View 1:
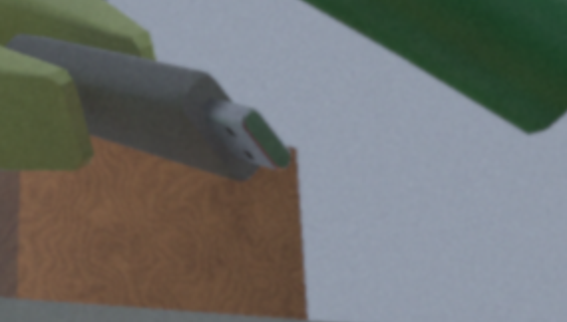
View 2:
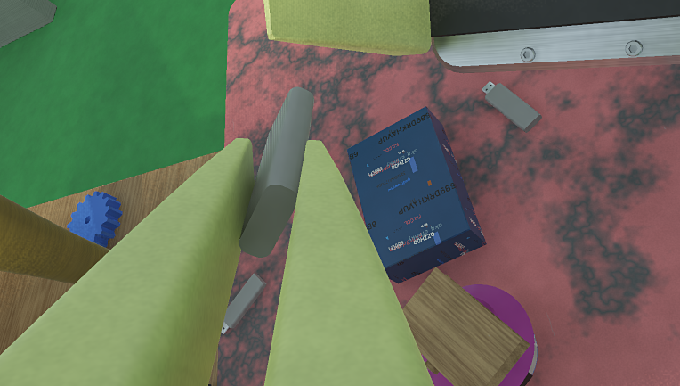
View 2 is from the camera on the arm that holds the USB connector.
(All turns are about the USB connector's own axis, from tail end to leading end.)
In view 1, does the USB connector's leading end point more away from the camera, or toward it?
toward

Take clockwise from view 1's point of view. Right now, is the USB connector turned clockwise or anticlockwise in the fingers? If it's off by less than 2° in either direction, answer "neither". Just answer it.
anticlockwise

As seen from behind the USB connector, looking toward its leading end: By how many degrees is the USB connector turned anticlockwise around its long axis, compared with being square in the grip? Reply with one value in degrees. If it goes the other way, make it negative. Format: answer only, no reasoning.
-25
